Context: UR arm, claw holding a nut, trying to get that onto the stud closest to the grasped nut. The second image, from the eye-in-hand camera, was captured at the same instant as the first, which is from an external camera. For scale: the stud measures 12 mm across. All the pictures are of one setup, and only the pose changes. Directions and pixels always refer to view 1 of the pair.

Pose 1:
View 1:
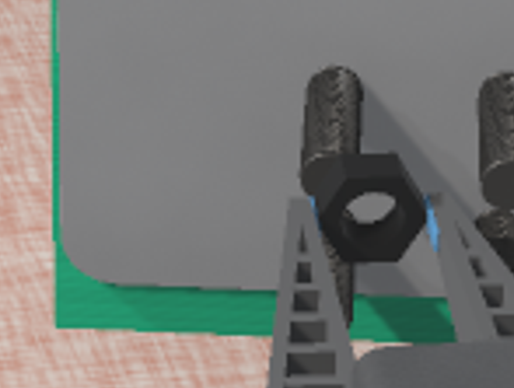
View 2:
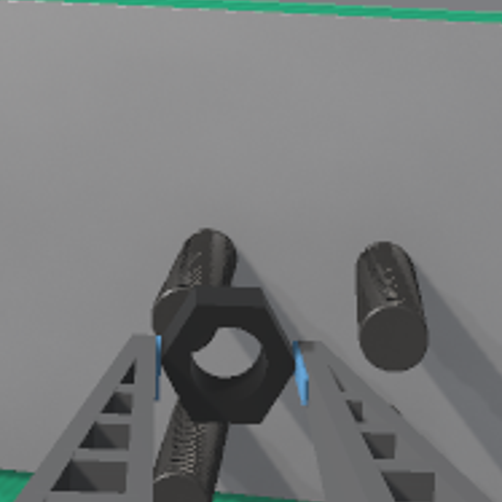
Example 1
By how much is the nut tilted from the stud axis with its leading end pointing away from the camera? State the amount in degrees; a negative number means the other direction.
0
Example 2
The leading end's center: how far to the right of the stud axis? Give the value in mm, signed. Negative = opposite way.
+7.6
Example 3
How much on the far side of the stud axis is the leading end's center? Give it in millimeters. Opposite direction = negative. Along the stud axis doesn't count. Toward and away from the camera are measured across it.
+1.8
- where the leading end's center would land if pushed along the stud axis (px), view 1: x=366, y=189
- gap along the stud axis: 2.8 mm

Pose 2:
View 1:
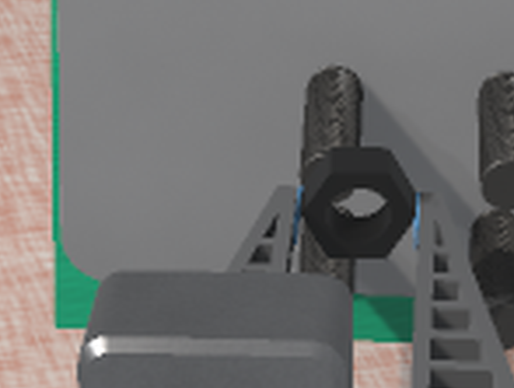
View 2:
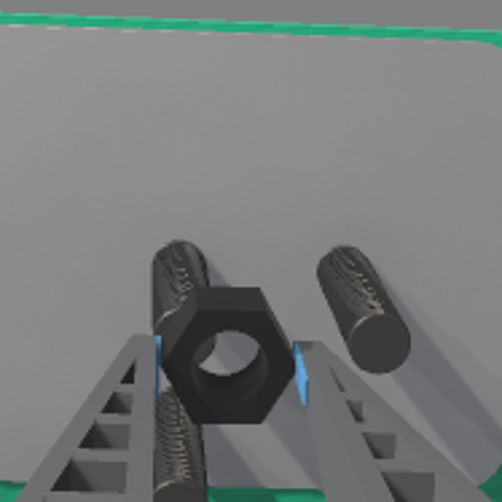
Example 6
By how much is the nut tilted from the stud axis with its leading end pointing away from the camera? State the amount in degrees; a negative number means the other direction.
-3
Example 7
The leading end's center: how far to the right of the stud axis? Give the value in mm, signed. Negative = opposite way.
+5.9
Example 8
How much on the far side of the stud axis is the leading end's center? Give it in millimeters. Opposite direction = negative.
-5.7
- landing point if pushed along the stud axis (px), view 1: x=360, y=155
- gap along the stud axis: 14.4 mm

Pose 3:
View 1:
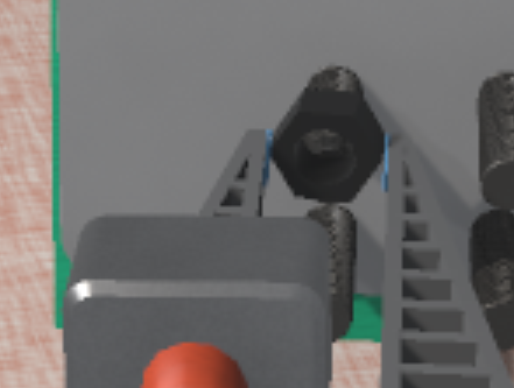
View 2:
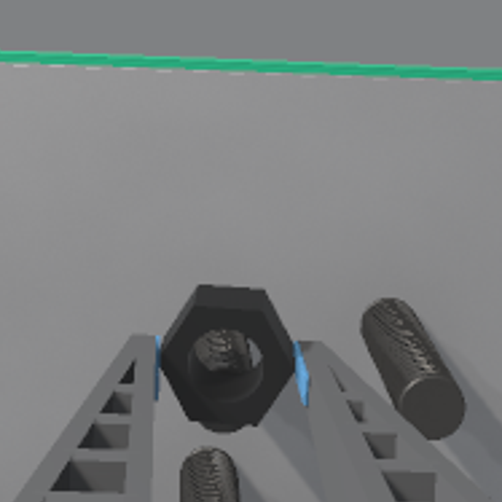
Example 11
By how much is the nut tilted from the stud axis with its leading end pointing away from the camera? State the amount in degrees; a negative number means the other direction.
-2
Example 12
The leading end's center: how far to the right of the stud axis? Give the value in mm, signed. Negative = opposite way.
0.0
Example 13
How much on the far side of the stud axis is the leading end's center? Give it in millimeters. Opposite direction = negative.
-11.1
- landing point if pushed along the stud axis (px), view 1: x=332, y=129
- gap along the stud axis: 1.3 mm

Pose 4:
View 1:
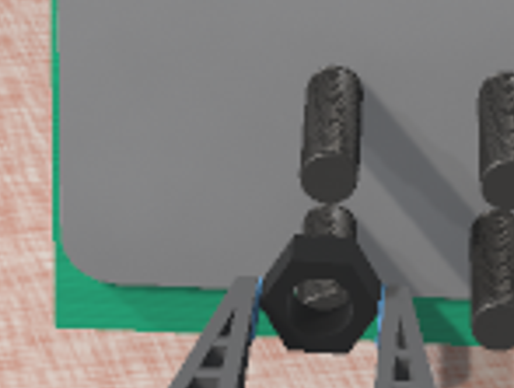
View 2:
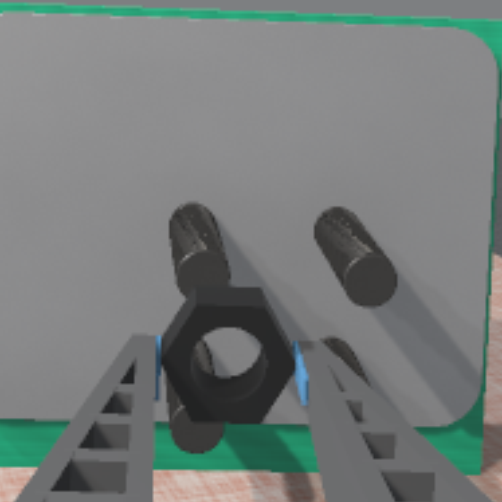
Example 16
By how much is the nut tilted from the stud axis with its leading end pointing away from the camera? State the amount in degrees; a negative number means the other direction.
0
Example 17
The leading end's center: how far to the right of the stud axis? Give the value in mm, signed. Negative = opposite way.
+0.2
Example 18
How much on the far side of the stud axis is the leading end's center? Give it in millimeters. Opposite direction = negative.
-4.5
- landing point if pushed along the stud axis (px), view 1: x=331, y=159
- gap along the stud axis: 49.0 mm
